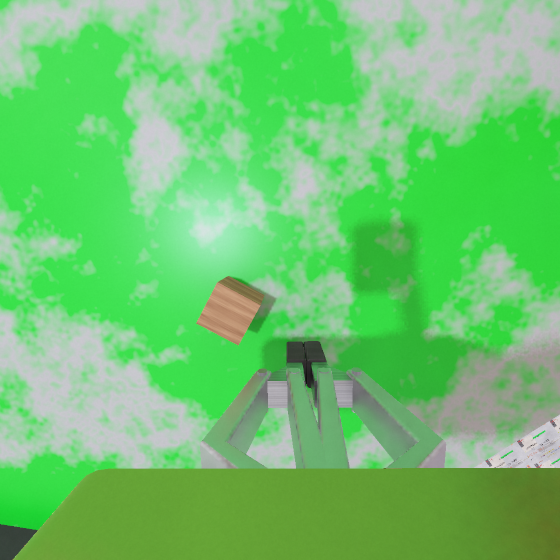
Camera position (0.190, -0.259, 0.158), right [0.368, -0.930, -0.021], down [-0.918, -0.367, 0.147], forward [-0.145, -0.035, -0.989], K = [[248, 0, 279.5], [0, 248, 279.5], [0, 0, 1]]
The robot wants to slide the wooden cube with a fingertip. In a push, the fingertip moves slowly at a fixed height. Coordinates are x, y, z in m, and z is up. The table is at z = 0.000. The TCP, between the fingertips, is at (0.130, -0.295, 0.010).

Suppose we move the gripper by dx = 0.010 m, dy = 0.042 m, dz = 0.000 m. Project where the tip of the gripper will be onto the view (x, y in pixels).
(247, 315)

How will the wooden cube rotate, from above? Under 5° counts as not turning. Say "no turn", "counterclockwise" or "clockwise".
no turn

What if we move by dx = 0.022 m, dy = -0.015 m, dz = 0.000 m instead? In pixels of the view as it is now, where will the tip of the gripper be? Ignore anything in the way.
(339, 330)

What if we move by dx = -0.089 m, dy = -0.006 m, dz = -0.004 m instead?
(262, 465)

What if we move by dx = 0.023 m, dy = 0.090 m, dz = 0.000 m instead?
(180, 267)

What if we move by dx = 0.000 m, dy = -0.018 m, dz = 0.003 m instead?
(330, 365)

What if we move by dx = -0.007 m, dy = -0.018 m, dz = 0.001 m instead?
(325, 373)
